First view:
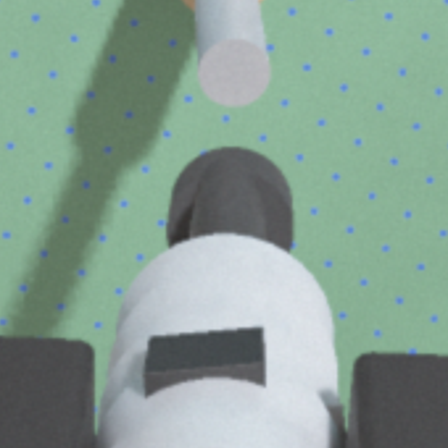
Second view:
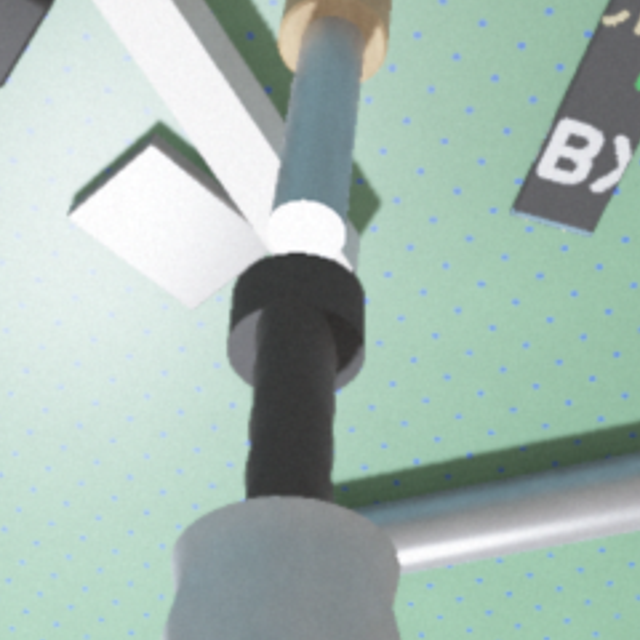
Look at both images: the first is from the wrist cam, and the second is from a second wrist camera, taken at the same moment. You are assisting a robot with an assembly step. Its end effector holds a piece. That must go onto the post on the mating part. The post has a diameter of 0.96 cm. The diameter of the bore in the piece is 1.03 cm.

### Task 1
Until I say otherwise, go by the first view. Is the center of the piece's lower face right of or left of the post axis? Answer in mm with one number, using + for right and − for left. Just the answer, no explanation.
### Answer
-2.0

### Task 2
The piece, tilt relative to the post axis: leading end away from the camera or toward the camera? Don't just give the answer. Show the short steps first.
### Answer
If it were straight, the piece would be seen about 26° from end-on
It's seen about 21° from end-on
Its back end leans 26 - 21 = 5° toward the camera, so its leading end points away from the camera
=> away

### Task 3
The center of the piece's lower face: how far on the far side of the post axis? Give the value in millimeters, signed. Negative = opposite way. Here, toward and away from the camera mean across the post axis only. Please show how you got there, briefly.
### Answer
The first view: leading end at (231, 204), post at (234, 72)
The second view: leading end at (298, 297), post at (305, 232)
Let g be the gap along the axis, d the offset away from the first view's camera, and s the offset to the right in the first view
s ≈ -2.0 mm
In the first view it looks 15.4 mm out along the axis: 0.36 g + 0.93 d + 0.01 s = 15.4
In the second view it looks 7.1 mm out along the axis: 0.63 g - 0.76 d + 0.16 s = 7.1
Solving: g = 21.7 mm, d = 8.2 mm
=> 8.2
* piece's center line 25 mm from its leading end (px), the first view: (226, 294)
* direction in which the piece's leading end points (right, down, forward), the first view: [-0.01, -0.13, 0.99]
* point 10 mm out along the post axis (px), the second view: (298, 285)
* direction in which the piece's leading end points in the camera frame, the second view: [0.02, -0.65, 0.76]
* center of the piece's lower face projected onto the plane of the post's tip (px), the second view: (315, 179)
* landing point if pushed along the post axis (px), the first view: (225, 131)

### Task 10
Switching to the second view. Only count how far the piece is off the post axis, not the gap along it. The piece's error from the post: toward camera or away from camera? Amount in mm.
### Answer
Toward camera, 8.4 mm.

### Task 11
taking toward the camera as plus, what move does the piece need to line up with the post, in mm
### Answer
-8.4 mm
